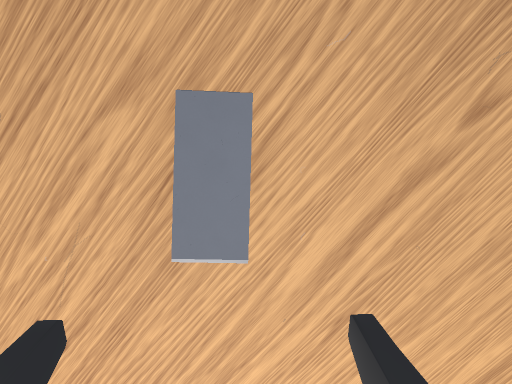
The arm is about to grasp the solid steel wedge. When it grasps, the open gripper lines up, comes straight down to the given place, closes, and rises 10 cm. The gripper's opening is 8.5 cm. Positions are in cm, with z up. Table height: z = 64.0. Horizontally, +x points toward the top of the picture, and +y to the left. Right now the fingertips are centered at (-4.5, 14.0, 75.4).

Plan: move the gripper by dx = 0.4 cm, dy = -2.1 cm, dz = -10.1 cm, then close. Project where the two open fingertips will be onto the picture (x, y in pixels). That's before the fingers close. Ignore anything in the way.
(185, 196) and (336, 195)

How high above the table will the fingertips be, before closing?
1.3 cm

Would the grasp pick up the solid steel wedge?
No.

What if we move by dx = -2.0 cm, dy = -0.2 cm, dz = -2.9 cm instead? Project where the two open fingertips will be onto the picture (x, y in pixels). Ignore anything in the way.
(114, 319) and (329, 315)

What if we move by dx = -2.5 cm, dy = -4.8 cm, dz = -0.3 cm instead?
(228, 383) and (478, 376)

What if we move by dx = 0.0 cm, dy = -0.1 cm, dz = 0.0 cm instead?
(70, 330) and (353, 324)
